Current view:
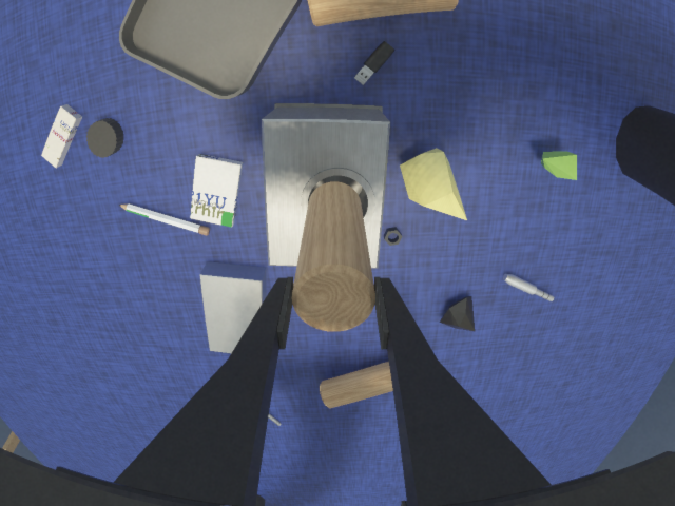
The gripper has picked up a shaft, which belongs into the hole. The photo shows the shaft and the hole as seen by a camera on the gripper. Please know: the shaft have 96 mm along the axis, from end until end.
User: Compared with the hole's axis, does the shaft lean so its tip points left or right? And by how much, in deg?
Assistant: 0 deg
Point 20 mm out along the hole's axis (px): [338, 217]
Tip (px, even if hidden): [334, 205]
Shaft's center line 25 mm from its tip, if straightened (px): [334, 223]
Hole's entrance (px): [337, 204]
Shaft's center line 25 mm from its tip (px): [334, 222]
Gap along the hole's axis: 0.0015 m
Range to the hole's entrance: 22.2 cm
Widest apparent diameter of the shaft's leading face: 46 px
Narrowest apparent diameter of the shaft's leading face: 42 px
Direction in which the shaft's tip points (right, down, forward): [0.00, -0.48, 0.88]
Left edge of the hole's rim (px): [307, 204]
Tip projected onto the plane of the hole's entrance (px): [334, 204]
